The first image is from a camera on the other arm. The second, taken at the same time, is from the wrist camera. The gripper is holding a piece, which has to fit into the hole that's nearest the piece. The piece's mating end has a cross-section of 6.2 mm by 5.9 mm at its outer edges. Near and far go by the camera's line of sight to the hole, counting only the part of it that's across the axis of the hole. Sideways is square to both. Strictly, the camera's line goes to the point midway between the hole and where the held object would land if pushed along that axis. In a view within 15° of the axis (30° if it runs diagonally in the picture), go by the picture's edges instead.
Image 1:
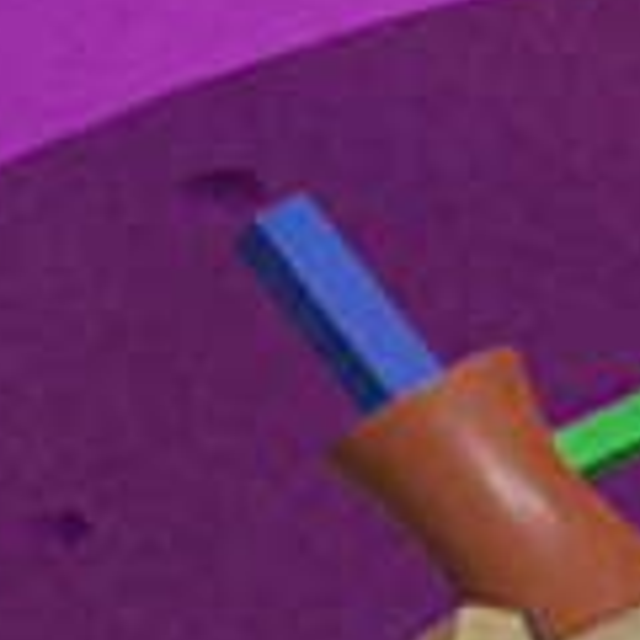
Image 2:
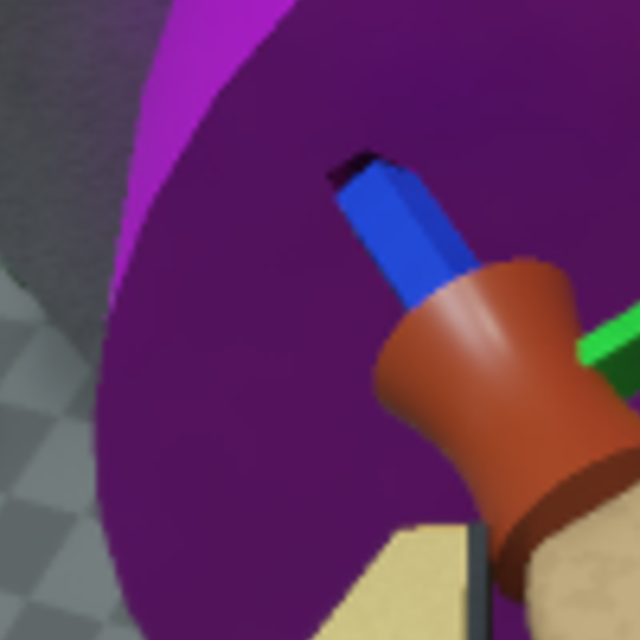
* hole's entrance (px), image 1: [218, 194]
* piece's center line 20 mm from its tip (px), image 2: [504, 384]
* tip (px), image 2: [374, 193]
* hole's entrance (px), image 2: [370, 183]
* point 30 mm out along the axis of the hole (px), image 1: [324, 561]
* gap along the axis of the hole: 4.3 mm
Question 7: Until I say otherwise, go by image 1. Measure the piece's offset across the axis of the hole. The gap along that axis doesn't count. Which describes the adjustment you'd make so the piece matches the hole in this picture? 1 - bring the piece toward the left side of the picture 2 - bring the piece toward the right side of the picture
1
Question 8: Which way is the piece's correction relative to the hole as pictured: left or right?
Left
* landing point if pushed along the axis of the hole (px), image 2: [377, 150]
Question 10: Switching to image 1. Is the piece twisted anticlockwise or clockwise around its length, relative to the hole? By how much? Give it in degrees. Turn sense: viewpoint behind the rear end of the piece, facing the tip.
5 degrees clockwise
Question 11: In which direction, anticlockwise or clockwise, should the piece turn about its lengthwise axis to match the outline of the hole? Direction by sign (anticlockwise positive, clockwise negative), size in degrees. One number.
5
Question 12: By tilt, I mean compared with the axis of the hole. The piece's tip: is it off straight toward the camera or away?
Toward, by 20°.
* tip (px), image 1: [271, 218]
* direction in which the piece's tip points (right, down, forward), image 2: [-0.49, -0.70, 0.52]
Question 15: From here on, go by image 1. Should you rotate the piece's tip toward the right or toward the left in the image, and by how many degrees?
Toward the right, 20°
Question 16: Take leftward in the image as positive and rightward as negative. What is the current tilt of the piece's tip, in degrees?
20°
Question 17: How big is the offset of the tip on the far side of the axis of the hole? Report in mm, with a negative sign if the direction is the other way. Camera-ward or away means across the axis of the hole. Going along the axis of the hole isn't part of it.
-1.9
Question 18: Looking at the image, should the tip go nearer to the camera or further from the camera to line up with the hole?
further
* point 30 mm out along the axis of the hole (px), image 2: [347, 514]
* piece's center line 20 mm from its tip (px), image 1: [457, 459]
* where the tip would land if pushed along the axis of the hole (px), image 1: [256, 170]
